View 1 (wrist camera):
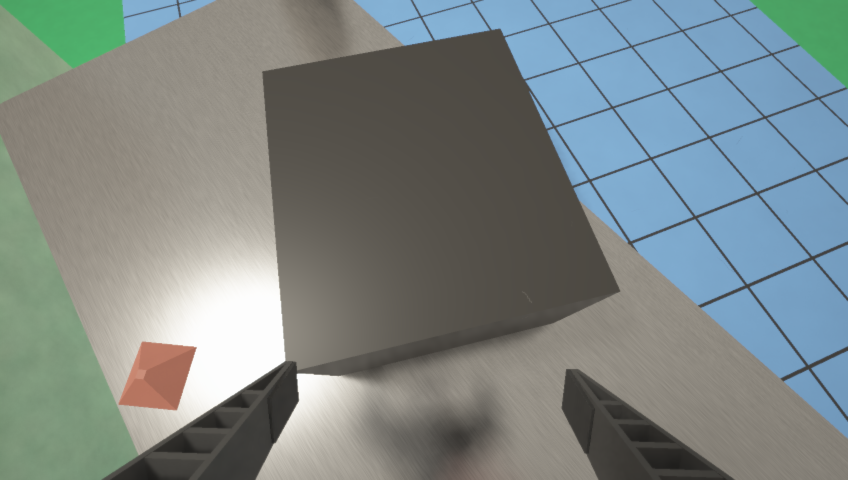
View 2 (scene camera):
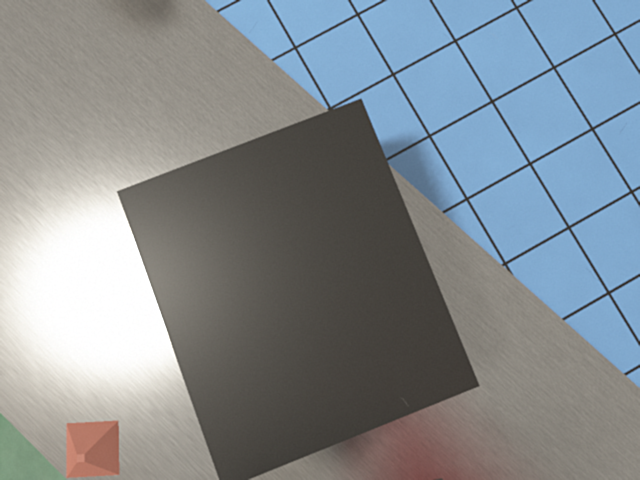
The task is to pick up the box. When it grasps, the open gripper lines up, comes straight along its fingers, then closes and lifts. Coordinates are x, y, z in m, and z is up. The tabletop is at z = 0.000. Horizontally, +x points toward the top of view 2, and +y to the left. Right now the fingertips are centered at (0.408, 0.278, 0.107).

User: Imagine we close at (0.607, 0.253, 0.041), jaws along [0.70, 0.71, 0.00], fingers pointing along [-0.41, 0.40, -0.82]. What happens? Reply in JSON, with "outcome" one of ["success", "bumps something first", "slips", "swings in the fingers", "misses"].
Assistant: {"outcome": "slips"}
